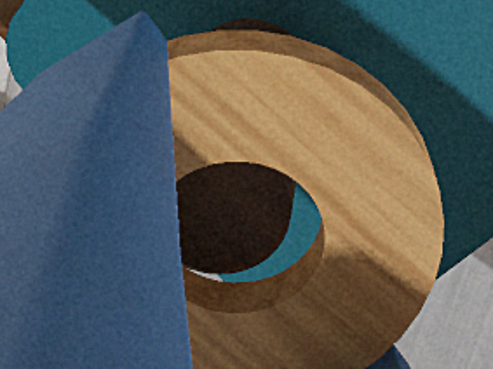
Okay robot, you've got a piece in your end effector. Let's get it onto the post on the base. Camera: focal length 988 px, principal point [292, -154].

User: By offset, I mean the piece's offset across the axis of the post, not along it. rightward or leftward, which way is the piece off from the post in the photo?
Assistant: rightward

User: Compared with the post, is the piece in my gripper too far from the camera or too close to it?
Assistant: It's too close to the camera.

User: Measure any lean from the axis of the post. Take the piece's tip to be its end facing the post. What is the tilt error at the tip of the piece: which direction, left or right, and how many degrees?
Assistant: Left, 7.2°

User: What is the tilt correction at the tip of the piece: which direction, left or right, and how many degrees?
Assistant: Right, 7.2°
